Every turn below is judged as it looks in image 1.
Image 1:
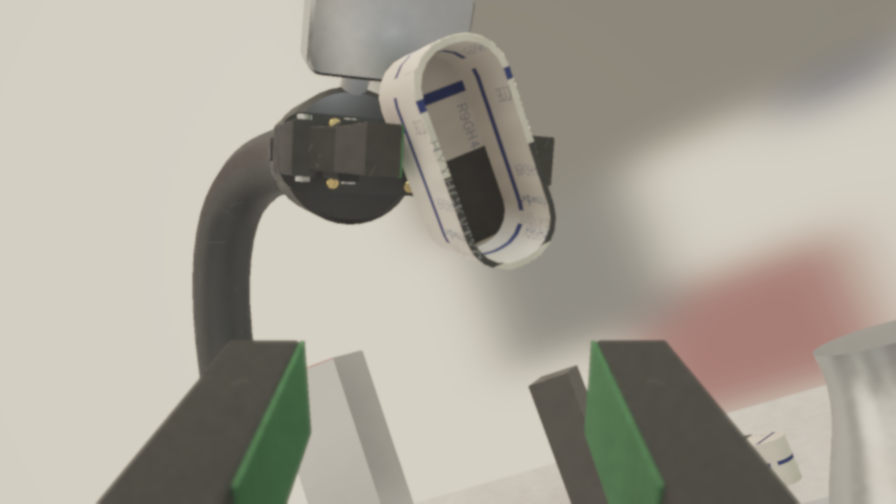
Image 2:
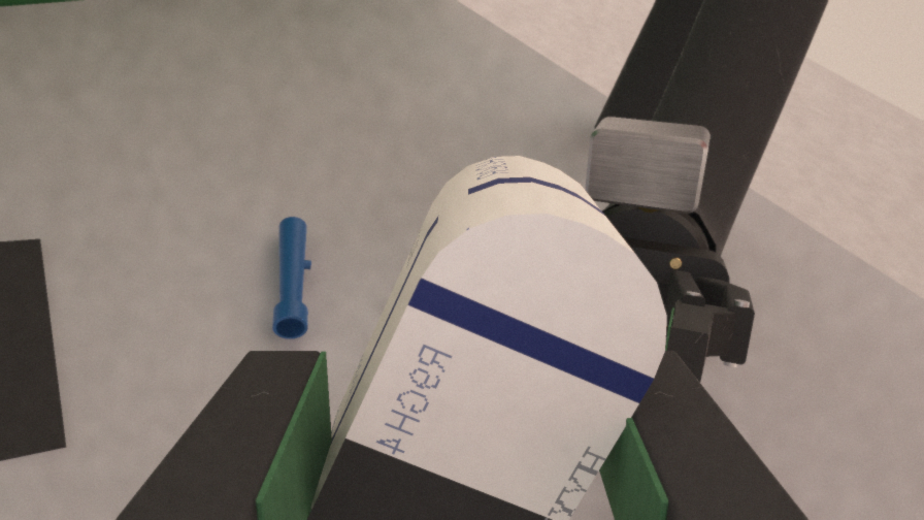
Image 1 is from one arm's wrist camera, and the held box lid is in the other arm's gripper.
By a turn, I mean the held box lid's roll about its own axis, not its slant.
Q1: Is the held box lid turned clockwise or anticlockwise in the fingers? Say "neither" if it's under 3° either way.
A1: Anticlockwise
